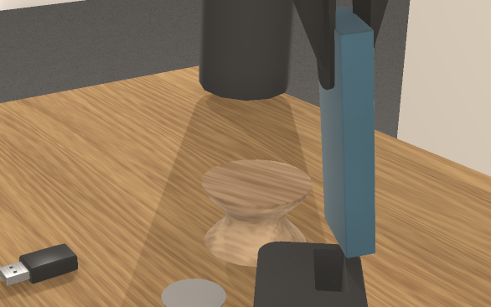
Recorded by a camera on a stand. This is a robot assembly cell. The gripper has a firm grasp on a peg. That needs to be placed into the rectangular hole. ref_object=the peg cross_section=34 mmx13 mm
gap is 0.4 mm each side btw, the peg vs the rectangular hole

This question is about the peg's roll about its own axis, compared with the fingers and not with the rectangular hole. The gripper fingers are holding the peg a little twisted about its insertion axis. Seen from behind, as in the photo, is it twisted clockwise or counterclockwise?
Clockwise

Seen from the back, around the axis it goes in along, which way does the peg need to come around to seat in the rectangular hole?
Clockwise

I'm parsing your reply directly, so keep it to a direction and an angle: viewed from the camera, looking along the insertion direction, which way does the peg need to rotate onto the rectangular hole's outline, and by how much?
clockwise 14°

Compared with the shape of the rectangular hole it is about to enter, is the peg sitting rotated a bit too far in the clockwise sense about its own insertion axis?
No

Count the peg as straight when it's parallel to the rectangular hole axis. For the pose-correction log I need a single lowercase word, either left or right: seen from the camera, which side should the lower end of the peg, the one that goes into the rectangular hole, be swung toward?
left

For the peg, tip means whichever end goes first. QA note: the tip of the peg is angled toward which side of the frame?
Right

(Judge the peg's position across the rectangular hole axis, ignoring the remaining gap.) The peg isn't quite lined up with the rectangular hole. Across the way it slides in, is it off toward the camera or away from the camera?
away

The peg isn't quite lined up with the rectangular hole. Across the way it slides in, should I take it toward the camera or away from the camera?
toward

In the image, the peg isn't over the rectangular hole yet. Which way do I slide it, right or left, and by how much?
Left, 7 mm

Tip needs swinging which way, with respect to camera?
Toward the camera.

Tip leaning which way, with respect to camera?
Away from the camera.
